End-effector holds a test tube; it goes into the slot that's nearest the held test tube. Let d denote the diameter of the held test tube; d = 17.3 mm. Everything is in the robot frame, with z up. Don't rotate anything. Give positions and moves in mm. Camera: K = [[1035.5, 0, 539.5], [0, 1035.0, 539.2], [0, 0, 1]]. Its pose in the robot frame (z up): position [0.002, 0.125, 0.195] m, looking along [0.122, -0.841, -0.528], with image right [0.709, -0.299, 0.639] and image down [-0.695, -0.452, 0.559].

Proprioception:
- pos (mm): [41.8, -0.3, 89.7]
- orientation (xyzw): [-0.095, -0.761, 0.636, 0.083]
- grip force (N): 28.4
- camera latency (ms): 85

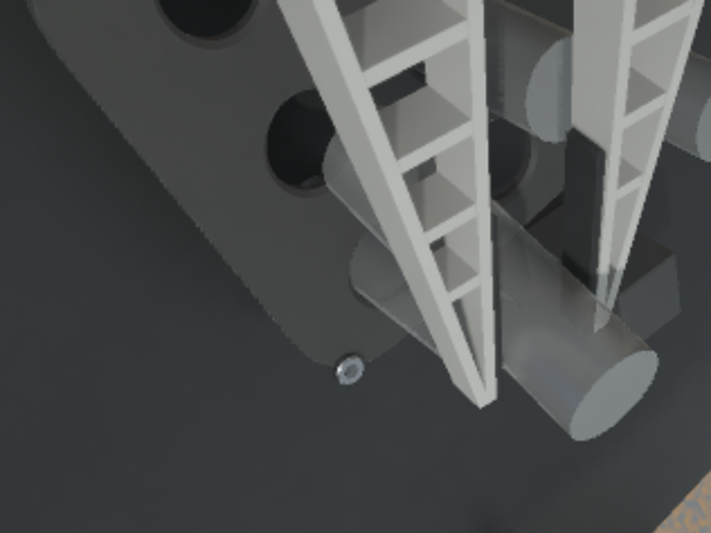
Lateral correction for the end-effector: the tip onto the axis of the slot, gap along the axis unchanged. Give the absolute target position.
[40.5, -7.0, 89.7]
